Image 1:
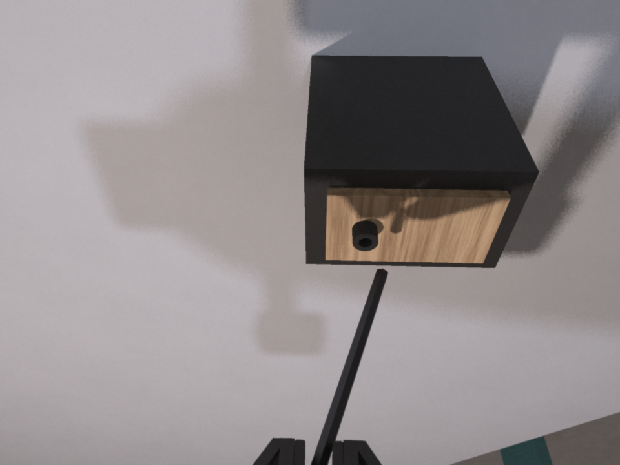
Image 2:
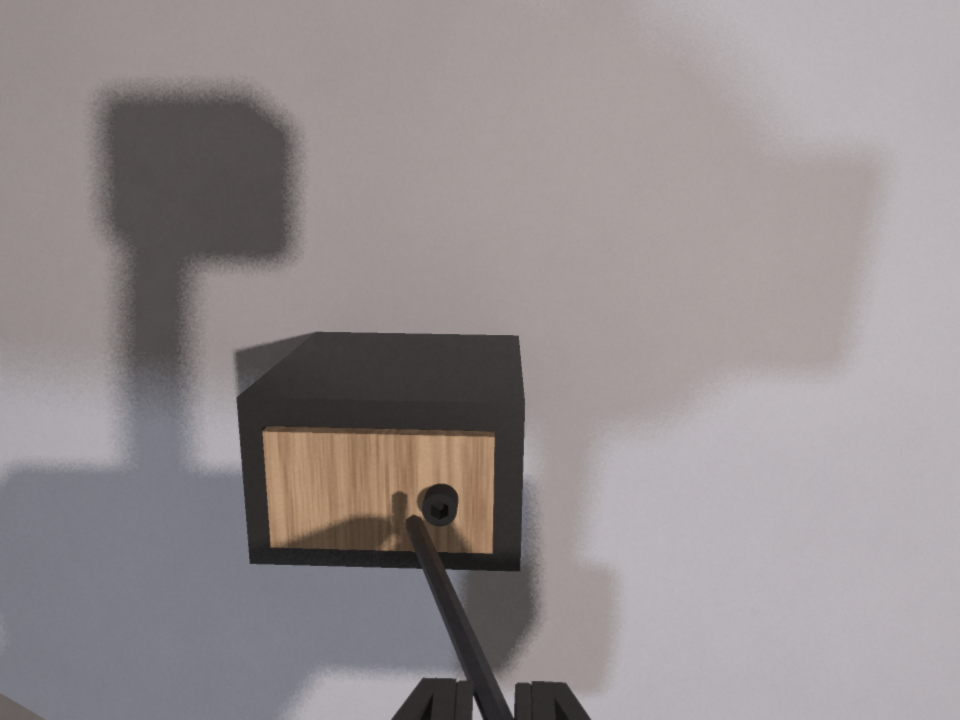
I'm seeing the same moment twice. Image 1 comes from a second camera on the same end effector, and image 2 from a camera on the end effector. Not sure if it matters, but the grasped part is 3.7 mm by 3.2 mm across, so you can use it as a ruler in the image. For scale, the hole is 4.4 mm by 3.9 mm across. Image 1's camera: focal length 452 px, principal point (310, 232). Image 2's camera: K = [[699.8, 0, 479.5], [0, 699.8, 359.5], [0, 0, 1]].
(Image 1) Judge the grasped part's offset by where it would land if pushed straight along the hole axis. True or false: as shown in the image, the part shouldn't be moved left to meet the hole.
False

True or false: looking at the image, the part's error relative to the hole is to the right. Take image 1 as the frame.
True

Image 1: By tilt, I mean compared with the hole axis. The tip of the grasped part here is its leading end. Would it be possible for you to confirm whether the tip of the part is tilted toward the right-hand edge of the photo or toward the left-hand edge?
It is tilted toward the right-hand edge.

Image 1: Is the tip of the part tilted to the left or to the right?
The tip is tilted to the right.

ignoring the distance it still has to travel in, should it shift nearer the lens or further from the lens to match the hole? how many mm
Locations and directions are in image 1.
nearer the lens, 2.5 mm

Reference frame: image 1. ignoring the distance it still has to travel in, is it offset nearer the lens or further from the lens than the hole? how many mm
further from the lens, 2.5 mm
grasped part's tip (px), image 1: (382, 271)
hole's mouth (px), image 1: (365, 242)
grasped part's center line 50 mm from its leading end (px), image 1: (323, 451)
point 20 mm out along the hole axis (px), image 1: (369, 299)
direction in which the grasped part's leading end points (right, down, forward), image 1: [0.35, -0.69, 0.63]
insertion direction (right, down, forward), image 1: [0.03, -0.73, 0.69]
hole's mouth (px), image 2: (439, 510)
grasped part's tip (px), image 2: (413, 522)
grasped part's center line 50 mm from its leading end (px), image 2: (486, 690)
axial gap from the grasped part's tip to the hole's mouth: 9.1 mm
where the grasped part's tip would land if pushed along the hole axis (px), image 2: (418, 501)
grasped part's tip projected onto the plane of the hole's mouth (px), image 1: (380, 247)
